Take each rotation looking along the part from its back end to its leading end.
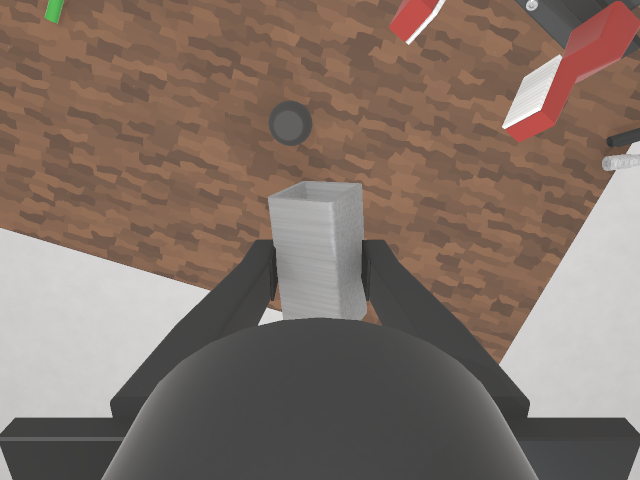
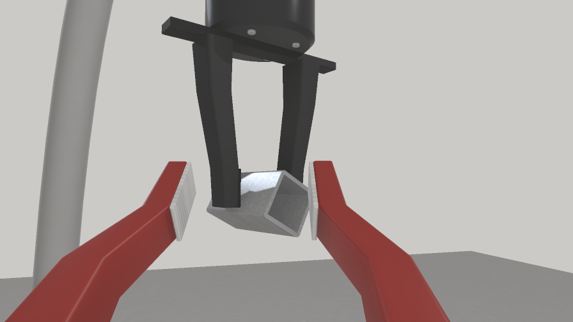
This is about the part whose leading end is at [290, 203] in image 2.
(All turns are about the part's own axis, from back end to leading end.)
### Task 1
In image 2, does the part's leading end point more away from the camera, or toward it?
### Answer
Toward

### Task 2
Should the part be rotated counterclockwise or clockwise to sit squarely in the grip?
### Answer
Clockwise
